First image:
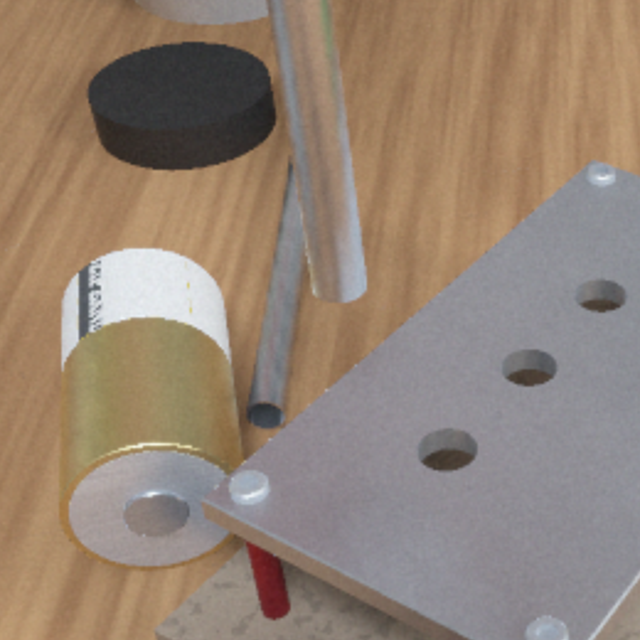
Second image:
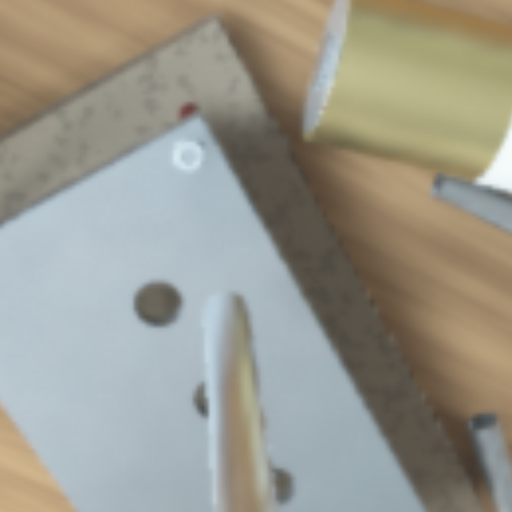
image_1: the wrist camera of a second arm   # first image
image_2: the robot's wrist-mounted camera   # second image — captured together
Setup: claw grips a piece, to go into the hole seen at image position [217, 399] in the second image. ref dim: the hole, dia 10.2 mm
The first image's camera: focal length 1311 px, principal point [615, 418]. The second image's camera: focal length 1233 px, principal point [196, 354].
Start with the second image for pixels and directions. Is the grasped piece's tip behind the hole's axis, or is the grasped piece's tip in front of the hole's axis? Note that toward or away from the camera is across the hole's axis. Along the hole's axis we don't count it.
In front
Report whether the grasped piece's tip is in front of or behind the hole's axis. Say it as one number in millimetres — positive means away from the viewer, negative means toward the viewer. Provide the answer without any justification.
-32.3
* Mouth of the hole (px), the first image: [529, 367]
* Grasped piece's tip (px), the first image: [339, 286]
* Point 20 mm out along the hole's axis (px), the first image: [528, 277]
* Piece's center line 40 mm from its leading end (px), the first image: [305, 47]
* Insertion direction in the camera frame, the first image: [-0.03, 0.73, 0.68]
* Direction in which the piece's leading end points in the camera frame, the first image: [-0.03, 0.74, 0.67]
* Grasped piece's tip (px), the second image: [226, 312]
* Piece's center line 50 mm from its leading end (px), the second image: [239, 450]
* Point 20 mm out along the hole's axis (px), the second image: [219, 445]
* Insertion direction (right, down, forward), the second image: [0.00, -0.43, 0.90]
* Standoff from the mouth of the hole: 28.9 mm
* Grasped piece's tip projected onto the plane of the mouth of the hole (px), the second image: [223, 256]
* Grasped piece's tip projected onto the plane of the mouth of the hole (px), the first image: [358, 422]
